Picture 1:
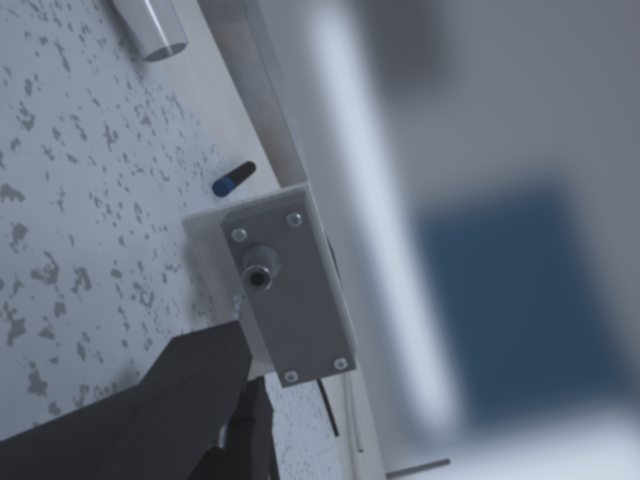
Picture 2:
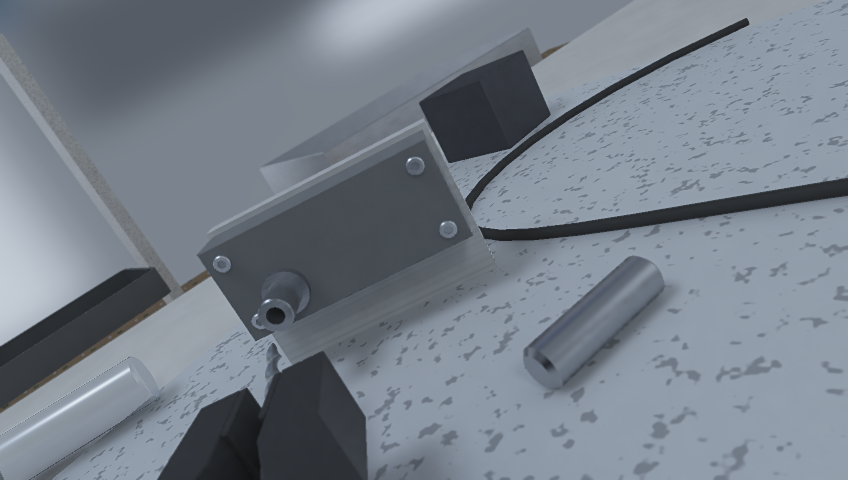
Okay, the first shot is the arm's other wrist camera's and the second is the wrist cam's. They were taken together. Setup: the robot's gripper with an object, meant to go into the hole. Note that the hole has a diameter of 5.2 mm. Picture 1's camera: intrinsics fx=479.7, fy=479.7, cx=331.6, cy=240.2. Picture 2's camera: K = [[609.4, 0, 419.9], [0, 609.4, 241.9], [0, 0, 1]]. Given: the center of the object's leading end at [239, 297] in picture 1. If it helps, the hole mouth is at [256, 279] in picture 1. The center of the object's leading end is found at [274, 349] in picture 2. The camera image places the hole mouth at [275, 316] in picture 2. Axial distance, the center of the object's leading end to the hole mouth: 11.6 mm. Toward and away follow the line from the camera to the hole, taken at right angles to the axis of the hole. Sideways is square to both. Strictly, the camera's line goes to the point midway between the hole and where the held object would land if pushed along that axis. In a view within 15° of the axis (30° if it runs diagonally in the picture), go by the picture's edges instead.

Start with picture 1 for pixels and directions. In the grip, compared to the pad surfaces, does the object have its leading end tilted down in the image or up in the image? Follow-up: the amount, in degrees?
Up, 12°
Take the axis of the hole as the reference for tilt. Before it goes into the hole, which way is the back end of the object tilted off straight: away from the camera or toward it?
The back end is tilted 10° away from the camera.
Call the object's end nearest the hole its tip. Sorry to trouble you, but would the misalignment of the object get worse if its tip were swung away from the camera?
No
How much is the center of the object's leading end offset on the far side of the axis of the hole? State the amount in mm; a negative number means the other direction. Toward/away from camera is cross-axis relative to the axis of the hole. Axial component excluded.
2.1
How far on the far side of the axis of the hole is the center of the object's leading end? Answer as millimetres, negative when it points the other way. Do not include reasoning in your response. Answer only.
2.1
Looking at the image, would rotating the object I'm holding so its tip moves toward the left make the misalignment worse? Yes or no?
Yes
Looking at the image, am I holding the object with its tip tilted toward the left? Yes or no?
Yes
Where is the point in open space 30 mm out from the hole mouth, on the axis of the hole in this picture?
[243, 323]
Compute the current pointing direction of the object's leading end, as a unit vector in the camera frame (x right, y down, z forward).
[-0.07, -0.52, 0.85]
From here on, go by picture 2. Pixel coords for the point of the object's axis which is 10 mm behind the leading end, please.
[273, 367]
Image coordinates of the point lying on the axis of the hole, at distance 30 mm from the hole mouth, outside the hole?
[248, 376]
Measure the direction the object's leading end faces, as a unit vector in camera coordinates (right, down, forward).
[-0.22, -0.24, 0.94]
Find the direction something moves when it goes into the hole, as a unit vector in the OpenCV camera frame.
[-0.03, -0.33, 0.94]
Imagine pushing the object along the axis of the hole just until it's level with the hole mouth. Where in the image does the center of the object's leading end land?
[282, 328]
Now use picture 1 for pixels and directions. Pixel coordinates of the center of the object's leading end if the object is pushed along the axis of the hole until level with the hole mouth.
[245, 281]
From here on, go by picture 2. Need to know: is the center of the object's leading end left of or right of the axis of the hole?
Right
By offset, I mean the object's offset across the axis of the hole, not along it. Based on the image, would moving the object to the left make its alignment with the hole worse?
No
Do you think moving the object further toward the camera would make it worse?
No
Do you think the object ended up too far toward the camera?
No
